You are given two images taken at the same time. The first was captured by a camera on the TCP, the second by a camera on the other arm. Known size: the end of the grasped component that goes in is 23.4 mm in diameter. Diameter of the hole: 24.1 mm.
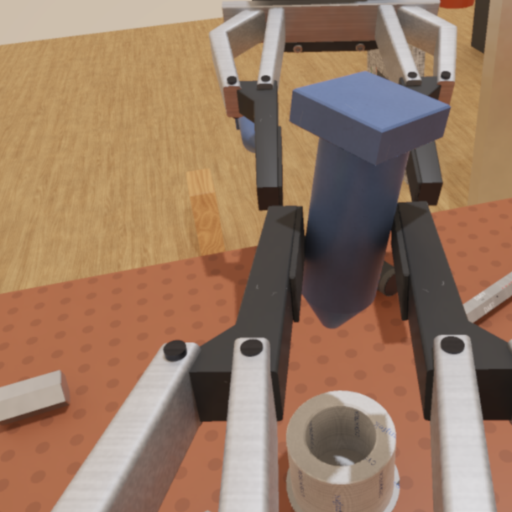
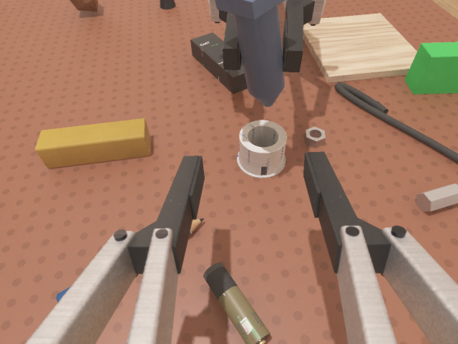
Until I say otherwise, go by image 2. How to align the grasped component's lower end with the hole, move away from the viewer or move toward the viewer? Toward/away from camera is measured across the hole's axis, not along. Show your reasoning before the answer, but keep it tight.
Image 2: lower end at [268, 103], hole at [262, 135]
Image 1: lower end at [330, 321], hole at [340, 433]
Let g be the gap along the axis, d the offset away from image 2's camera, and s the offset to the right in image 2
s ≈ 2.2 mm
In image 2 it looks 21.0 mm out along the axis: 0.73 g + 0.69 d = 21.0
In image 1 it looks 33.2 mm out along the axis: 0.6 g - 0.8 d + 0.04 s = 33.2
Solving: g = 39.7 mm, d = -11.6 mm
So: Away
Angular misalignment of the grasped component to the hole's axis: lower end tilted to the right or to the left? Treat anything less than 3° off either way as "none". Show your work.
Lower end at [268, 103]
50 mm back along its center line: [258, 31]
If it were straight, that would be at [274, 29]
The difference has a component of 16.1 px to the left
At about 1.85 px/mm, that's 16.1 / 1.85 = 8.7 mm
Its rear end leans asin(8.7 / 50) = 10° that way, so its lower end points to the right
So: Right
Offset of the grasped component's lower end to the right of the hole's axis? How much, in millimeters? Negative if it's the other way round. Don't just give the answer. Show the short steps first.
Lower end at [268, 103], hole at [262, 135]
Gap along the axis ≈ 39.9 mm
Pushed straight in, it lands at [264, 146]
Its miss has a component of 2.8 px to the right
Scale that way ≈ 1.31 px/mm
Offset = 2.8 / 1.31 = 2.1 mm
So: 2.1
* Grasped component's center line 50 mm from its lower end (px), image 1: [356, 183]
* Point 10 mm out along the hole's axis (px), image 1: [339, 413]
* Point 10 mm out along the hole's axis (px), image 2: [263, 125]
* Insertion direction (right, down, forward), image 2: [0.03, 0.64, 0.77]
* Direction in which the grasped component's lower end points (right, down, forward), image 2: [0.20, 0.63, 0.75]
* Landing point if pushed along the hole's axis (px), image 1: [334, 405]
